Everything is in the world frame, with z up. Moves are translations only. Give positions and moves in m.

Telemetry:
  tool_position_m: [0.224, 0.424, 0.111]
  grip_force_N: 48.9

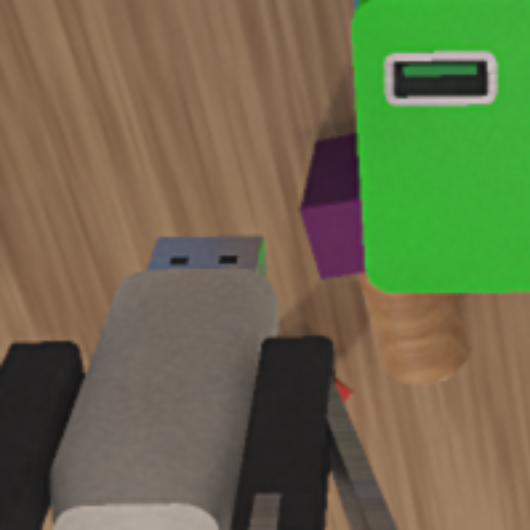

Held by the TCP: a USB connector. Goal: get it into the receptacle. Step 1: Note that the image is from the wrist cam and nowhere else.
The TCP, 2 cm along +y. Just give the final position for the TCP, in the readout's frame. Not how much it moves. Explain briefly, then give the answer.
Now at [0.224, 0.424, 0.111]
Move by [0.000, 0.020, 0.000]
x: 0.224 + 0.000 = 0.224
y: 0.424 + 0.020 = 0.444
z: 0.111 + 0.000 = 0.111
=> [0.224, 0.444, 0.111]
